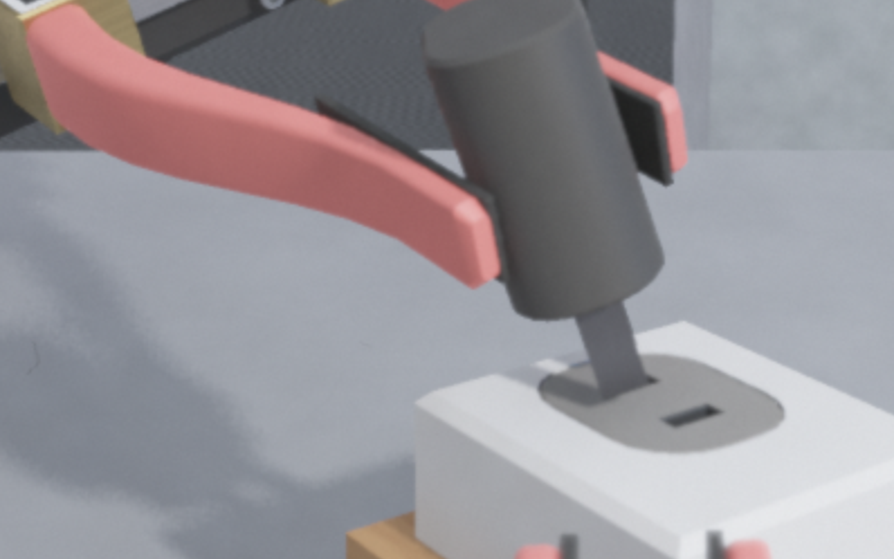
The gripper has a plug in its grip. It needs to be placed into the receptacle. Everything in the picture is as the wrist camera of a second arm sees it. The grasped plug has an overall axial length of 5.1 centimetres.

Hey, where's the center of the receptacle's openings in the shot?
(659, 399)
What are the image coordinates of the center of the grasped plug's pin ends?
(620, 371)
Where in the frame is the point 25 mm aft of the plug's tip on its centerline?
(562, 203)
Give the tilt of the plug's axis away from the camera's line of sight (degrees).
65
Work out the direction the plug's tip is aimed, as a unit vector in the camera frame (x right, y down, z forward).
[0.30, 0.89, 0.33]
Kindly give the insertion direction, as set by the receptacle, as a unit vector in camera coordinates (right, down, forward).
[-0.01, 0.96, 0.29]
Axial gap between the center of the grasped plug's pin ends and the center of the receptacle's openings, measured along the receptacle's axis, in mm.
3.2 mm
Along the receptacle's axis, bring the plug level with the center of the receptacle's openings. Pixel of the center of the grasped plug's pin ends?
(620, 393)
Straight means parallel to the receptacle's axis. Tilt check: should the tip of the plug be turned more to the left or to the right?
left
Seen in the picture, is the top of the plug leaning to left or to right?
left
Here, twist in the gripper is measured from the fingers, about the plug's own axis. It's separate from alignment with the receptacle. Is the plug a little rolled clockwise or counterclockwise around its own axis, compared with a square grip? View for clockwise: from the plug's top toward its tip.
Clockwise
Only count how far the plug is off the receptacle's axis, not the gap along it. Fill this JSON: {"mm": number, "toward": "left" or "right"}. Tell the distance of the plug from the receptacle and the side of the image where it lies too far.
{"mm": 5.2, "toward": "left"}
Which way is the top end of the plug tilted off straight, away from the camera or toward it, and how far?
Toward the camera, 4 degrees
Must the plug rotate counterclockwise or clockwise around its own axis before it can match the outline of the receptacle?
Counterclockwise
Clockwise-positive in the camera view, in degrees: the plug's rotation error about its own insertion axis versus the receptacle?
32°
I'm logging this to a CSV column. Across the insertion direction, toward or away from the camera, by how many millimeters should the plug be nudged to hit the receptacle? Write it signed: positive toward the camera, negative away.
1.7
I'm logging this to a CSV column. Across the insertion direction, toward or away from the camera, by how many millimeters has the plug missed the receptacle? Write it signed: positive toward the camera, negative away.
-1.7
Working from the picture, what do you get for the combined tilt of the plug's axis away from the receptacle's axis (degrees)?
19
